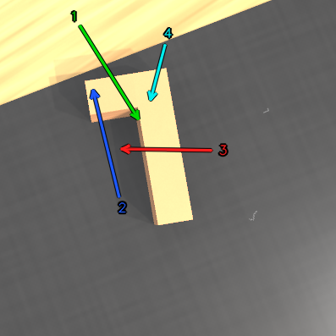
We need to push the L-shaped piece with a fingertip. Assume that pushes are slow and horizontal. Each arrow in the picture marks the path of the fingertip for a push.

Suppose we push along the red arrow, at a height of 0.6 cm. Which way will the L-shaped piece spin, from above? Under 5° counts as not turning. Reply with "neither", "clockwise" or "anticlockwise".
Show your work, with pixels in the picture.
The push goes from [211, 150] to [122, 148].
In the picture, it goes mostly left.
The center of mass is at [148, 136].
The push's line passes below the center of mass.
Pushing left, below the center of mass, turns it clockwise.
Answer: clockwise
